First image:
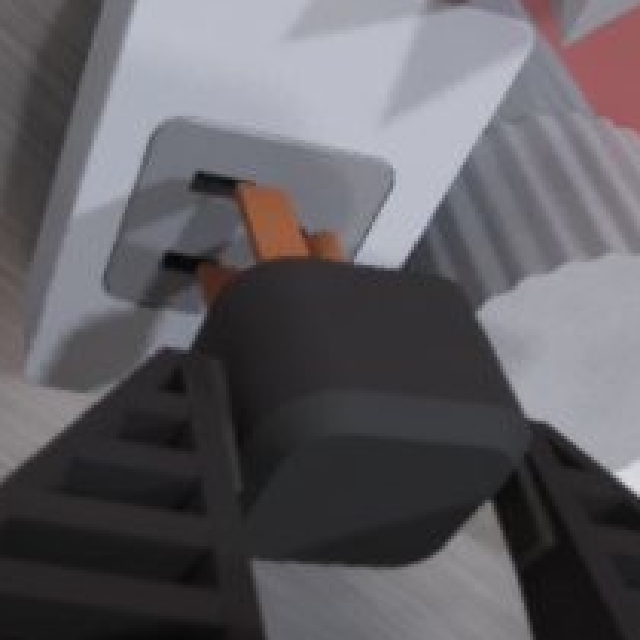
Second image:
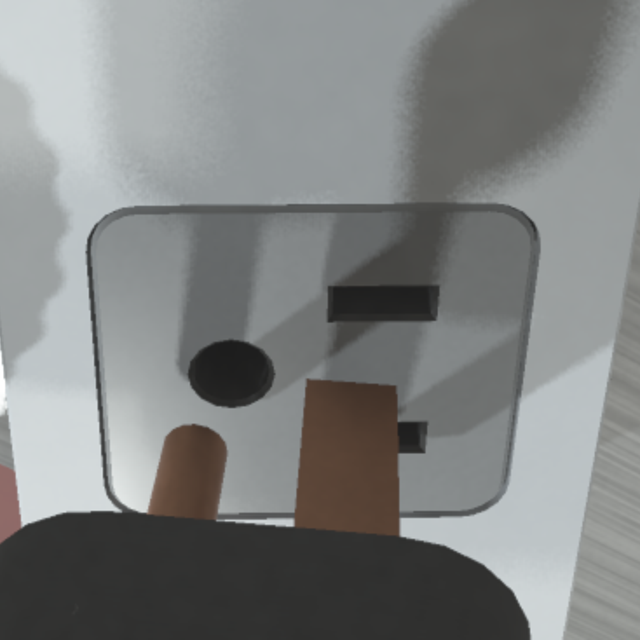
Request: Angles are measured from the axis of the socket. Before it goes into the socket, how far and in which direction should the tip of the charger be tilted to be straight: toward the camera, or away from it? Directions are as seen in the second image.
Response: 2.3° toward the camera

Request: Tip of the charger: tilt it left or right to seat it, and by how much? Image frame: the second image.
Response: Left by 6.2°

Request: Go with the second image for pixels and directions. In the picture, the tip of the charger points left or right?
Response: right

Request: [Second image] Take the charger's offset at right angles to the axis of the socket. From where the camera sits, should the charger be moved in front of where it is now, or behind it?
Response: in front

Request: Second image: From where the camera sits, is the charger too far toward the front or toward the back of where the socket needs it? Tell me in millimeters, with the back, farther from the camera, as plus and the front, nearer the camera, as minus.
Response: +4 mm

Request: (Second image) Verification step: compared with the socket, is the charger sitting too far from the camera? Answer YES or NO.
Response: YES

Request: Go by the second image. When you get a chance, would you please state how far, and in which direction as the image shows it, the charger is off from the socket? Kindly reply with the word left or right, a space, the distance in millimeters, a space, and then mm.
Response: left 3 mm

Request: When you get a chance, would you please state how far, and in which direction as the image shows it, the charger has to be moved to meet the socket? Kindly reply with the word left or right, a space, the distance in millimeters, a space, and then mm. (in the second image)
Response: right 3 mm
